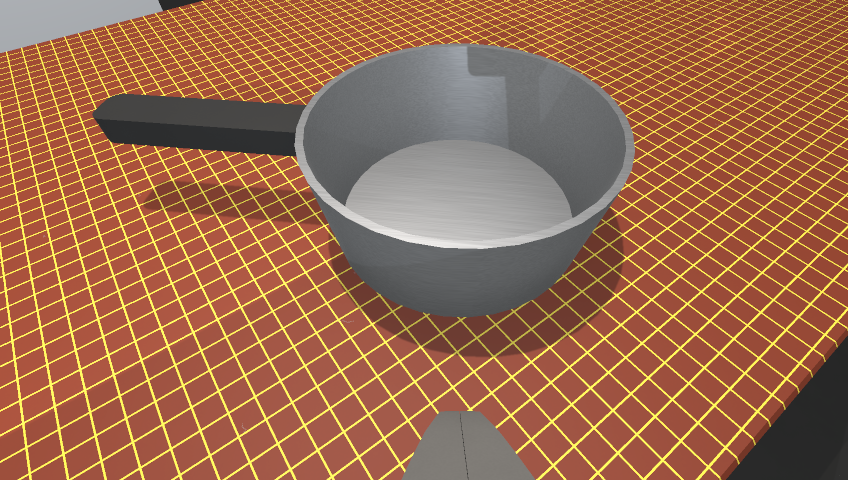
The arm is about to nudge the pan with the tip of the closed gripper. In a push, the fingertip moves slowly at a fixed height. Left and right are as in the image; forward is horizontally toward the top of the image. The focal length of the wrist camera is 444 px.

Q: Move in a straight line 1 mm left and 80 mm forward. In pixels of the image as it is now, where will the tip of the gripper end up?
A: (448, 248)

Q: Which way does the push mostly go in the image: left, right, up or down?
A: up

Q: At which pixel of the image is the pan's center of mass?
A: (445, 183)

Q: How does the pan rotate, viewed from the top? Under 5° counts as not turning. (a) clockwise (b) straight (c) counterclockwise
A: b

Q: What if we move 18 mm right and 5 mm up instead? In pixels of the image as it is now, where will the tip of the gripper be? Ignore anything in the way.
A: (509, 410)
